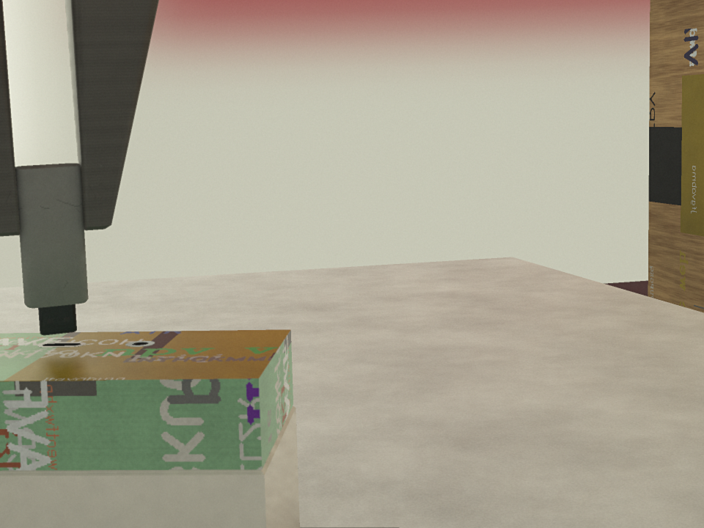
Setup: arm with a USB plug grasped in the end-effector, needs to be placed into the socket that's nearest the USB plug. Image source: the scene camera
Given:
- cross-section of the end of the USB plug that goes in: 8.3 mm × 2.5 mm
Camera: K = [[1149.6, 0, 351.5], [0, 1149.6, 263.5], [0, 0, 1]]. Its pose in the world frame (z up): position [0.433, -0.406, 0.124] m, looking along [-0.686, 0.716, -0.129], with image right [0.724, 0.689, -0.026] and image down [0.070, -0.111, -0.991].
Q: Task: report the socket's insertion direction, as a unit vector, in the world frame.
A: [0.00, 0.00, -1.00]

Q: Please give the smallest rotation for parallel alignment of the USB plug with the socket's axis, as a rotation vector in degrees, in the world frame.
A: [-4, -6, 0]

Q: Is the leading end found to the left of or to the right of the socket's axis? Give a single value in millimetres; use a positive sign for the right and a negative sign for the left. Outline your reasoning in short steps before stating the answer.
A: Leading end at [58, 332], socket at [61, 344]
Gap along the axis ≈ 3.2 mm
Pushed straight in, it lands at [59, 346]
Its miss has a component of 2.2 px to the left
Scale that way ≈ 4.49 px/mm
Offset = 2.2 / 4.49 = 0.5 mm
=> -0.5

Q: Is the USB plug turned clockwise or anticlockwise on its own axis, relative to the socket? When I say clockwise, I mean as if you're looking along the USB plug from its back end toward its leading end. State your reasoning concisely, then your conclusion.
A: Across its leading end, its midline runs from [40, 334] to [76, 330]
Matched to the socket, that would run from [41, 332] to [76, 333]
So it's rolled about 26° anticlockwise
=> anticlockwise

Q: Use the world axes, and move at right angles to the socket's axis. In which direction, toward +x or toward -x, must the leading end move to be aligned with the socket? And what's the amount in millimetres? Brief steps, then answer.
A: Move to the right ≈ 0.5 mm, along [0.53, 0.85, 0.00]
Move away from the viewer ≈ 1.7 mm, along [-0.85, 0.53, 0.00]
x: 0.5 × 0.53 + 1.7 × -0.85 = -1.2 mm
=> 1.2 mm -x

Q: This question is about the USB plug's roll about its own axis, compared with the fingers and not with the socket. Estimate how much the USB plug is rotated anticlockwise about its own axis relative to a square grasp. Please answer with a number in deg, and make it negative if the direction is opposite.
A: 2

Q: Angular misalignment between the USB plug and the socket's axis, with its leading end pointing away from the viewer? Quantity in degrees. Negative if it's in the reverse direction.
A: 7

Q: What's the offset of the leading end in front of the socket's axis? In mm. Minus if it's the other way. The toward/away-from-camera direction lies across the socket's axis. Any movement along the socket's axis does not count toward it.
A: 1.7
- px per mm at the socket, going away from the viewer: 0.8
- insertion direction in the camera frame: [0.03, 0.99, 0.13]
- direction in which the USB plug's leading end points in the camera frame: [0.00, 0.97, 0.24]
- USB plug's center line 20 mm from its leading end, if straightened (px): [53, 245]
